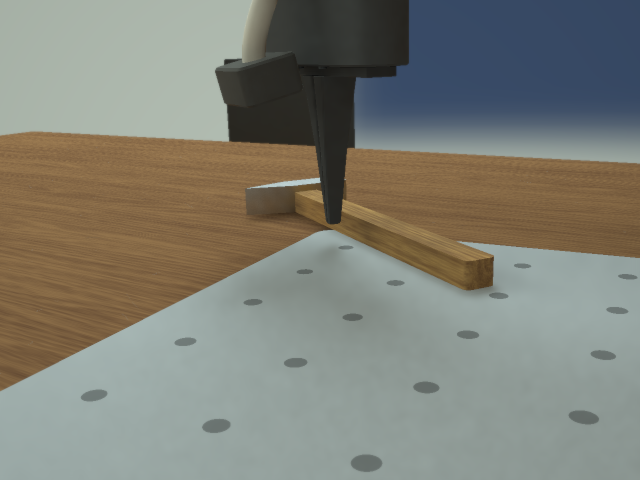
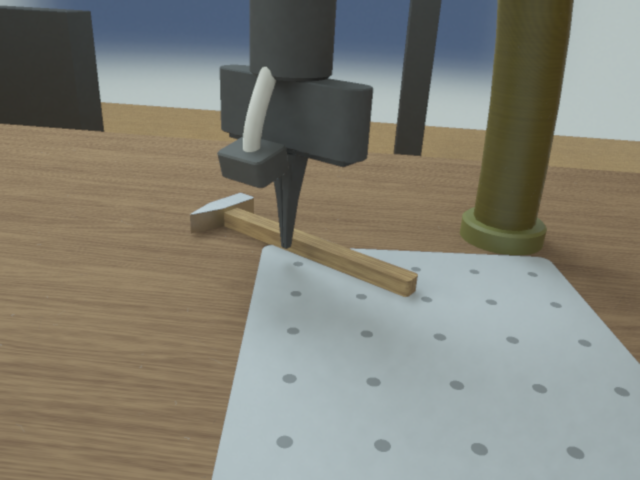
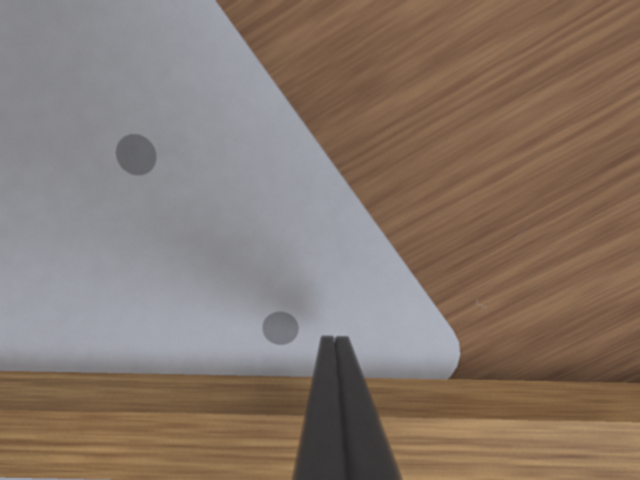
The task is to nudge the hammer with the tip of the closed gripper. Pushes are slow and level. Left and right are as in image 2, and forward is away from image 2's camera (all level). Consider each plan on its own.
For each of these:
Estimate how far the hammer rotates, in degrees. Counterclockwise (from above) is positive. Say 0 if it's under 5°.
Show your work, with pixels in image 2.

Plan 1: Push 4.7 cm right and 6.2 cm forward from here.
Center of mass: (237, 216)
Path: (286, 247) to (334, 224)
Looking along the push, its line passes 9.4 cm right of the center of mass.
Pushing on the right turns it counterclockwise.
Answer: 32

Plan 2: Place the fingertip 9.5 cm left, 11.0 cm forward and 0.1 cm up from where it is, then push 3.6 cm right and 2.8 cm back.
Center of mass: (237, 216)
Path: (207, 201) to (236, 212)
Looking along the push, its line passes 0.1 cm left of the center of mass.
That leaves almost no lever to turn it.
Answer: 0

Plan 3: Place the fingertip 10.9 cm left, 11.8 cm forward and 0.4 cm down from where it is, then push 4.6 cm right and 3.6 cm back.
Center of mass: (237, 216)
Path: (197, 202) to (233, 216)
Looking along the push, its line passes 0.1 cm right of the center of mass.
That leaves almost no lever to turn it.
Answer: 0

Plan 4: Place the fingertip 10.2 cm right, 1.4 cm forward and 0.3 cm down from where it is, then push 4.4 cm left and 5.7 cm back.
Center of mass: (237, 216)
Path: (390, 249) to (349, 274)
Looking along the push, its line passes 16.7 cm left of the center of mass.
Pushing on the left turns it clockwise.
Answer: -12

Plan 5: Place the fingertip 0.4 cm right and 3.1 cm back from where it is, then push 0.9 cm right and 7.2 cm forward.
Center of mass: (237, 216)
Path: (288, 262) to (300, 231)
Looking along the push, its line passes 7.5 cm right of the center of mass.
Pushing on the right turns it counterclockwise.
Answer: 16

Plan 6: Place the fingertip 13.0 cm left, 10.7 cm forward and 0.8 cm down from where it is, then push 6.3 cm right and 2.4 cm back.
Center of mass: (237, 216)
Path: (177, 208) to (229, 218)
Looking along the push, its line passes 0.1 cm right of the center of mass.
That leaves almost no lever to turn it.
Answer: 0

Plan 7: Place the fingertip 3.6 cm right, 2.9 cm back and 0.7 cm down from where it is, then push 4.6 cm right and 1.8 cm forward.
Center of mass: (237, 216)
Path: (323, 268) to (372, 262)
Looking along the push, its line passes 13.5 cm right of the center of mass.
Pushing on the right turns it counterclockwise.
Answer: 10

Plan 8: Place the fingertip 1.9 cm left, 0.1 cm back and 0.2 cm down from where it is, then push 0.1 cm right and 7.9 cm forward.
Center of mass: (237, 216)
Path: (266, 248) to (273, 217)
Looking along the push, its line passes 3.9 cm right of the center of mass.
Pushing on the right turns it counterclockwise.
Answer: 35
